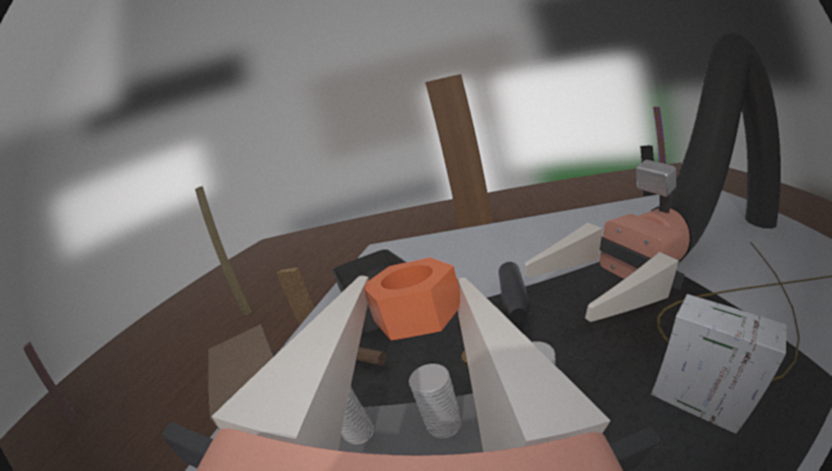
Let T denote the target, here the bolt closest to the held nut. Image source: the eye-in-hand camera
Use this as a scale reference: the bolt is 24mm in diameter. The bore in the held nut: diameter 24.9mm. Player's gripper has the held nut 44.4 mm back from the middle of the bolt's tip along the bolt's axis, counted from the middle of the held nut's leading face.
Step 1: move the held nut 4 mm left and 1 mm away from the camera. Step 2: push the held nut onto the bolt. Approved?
Not yet. Tilt the held nut's top 3° towards the camera, pivoting on its leading end. Then make that move, and guide it straight on.
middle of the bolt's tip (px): [428, 377]
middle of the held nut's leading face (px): [417, 313]
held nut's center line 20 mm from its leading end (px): [406, 277]
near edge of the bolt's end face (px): [432, 390]
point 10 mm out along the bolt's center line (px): [424, 365]
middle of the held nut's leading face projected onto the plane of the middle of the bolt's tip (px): [435, 375]
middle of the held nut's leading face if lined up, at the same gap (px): [409, 315]
